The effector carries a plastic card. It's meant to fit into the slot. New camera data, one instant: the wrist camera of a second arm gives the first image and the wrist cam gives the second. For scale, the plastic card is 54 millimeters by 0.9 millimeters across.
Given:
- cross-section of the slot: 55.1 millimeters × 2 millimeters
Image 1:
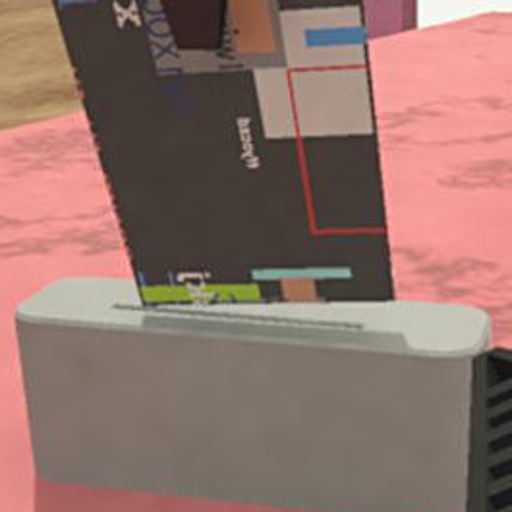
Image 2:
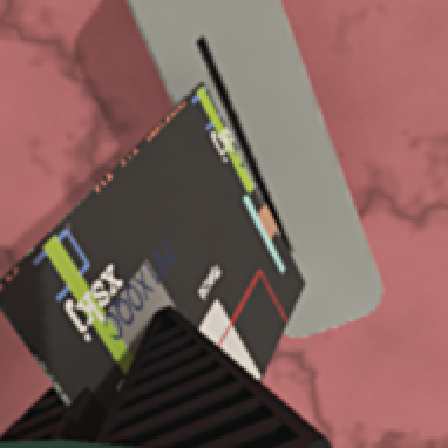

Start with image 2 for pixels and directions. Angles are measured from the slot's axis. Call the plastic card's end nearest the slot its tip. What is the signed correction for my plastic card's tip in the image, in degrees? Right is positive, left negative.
-19.3°
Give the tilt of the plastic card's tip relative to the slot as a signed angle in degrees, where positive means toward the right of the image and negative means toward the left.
+19.3°
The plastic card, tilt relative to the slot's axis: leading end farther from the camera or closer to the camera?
Closer
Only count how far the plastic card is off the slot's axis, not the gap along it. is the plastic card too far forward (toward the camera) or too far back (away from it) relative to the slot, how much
too far back, 7.3 mm
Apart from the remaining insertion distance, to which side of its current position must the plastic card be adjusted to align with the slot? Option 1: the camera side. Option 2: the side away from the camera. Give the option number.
1
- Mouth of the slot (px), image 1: (235, 315)
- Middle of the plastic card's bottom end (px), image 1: (266, 303)
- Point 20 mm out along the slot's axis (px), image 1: (231, 222)
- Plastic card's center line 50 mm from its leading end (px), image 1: (220, 78)
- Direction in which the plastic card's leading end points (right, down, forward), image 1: [0.13, 0.70, 0.70]
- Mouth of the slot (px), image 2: (247, 153)
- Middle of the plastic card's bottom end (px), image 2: (256, 188)
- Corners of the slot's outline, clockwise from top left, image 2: (195, 43), (204, 39), (292, 250), (284, 253)
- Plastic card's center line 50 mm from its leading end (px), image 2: (178, 306)
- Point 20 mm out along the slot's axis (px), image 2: (250, 185)
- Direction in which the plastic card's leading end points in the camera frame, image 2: [0.35, -0.56, 0.75]
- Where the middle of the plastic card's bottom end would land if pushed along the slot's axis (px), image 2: (255, 182)
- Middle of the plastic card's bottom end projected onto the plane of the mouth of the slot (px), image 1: (267, 319)
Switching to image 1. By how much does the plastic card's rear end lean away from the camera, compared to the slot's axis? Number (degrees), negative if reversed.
-17.8
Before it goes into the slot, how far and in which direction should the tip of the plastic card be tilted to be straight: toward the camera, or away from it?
17.8° toward the camera
